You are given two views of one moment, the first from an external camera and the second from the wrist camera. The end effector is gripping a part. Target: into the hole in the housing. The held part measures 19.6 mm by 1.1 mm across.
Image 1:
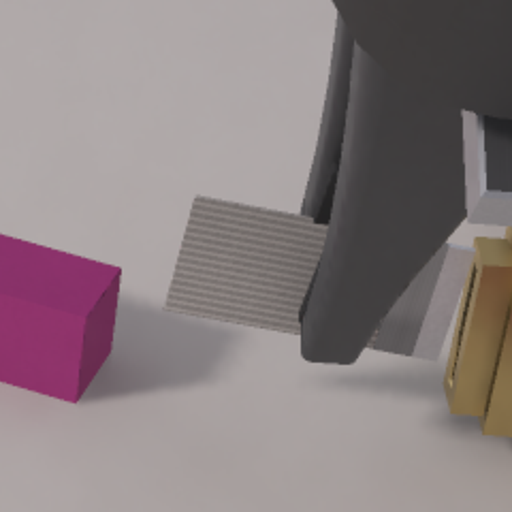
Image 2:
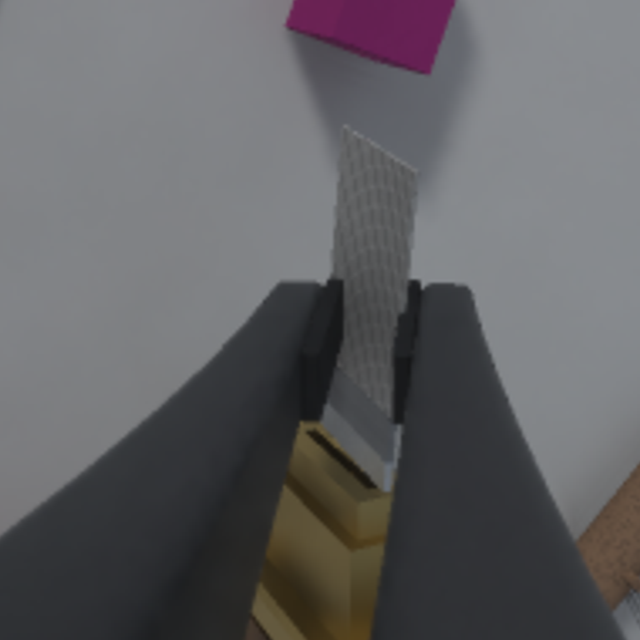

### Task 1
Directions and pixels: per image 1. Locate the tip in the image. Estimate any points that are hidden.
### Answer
(455, 305)
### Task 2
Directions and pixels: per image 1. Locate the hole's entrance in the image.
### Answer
(462, 326)
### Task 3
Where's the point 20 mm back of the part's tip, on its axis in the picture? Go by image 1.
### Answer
(324, 280)
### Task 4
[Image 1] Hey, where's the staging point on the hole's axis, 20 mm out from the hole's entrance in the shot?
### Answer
(329, 316)
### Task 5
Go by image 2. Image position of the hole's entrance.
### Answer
(341, 456)
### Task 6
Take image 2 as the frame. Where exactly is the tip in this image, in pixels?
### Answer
(353, 454)
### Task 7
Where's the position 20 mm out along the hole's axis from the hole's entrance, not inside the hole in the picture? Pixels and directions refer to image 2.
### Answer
(341, 312)
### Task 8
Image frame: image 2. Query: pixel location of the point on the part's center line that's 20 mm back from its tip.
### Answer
(364, 312)
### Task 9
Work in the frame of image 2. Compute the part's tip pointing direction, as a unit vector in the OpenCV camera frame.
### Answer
[-0.09, 0.96, 0.26]
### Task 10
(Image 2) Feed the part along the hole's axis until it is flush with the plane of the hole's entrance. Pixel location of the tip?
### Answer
(353, 466)
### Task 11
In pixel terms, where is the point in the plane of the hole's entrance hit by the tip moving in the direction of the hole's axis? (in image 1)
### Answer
(466, 306)
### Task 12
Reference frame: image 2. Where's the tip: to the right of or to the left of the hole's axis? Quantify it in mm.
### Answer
1.6 mm right
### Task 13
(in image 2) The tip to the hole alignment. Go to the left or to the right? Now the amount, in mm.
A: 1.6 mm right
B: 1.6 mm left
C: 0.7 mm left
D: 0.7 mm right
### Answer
B
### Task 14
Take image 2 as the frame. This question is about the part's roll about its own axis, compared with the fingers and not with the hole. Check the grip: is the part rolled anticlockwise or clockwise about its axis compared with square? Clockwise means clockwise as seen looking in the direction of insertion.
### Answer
Anticlockwise
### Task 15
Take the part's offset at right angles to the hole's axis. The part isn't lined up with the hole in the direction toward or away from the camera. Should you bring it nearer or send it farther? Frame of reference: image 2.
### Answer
Farther
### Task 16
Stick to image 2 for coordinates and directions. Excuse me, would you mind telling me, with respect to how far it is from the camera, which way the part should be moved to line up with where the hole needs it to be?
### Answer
Farther from the camera
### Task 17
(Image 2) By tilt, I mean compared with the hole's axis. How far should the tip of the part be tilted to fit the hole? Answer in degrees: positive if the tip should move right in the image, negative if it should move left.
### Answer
+4.2°
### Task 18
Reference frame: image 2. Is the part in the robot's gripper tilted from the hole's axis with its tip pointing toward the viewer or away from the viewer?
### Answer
Away
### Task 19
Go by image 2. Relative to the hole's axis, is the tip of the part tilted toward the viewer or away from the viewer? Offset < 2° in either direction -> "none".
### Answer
Away
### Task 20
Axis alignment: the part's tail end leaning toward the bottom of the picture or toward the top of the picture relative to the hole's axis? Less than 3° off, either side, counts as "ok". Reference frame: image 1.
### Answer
Up
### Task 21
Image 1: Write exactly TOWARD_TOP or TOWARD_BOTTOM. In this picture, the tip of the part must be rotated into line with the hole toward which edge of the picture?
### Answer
TOWARD_TOP
